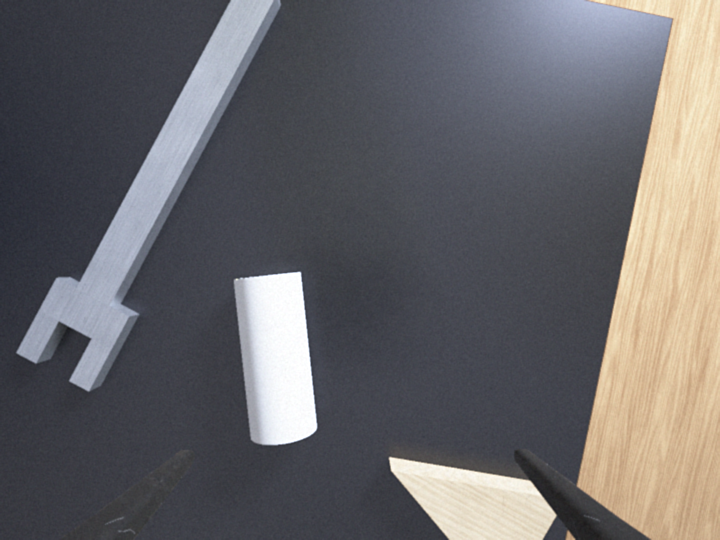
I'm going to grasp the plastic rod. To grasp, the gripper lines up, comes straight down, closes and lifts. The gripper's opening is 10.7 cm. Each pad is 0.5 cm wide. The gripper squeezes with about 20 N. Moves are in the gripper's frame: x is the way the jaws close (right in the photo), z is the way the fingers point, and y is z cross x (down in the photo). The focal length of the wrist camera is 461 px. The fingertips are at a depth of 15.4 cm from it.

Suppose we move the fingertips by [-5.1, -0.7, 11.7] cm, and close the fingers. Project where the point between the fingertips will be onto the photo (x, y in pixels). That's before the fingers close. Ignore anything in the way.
[267, 361]

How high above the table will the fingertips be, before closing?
3.9 cm

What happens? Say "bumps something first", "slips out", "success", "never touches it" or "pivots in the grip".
slips out

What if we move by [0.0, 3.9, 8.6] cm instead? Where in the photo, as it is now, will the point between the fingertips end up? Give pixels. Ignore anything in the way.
[354, 461]

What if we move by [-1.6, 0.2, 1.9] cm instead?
[312, 440]

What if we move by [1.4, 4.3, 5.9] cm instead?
[384, 493]

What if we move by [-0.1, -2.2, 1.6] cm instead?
[352, 379]

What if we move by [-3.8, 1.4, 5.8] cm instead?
[271, 434]

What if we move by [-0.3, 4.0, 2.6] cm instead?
[347, 529]

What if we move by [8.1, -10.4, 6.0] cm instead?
[529, 177]

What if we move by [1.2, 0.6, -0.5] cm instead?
[391, 480]
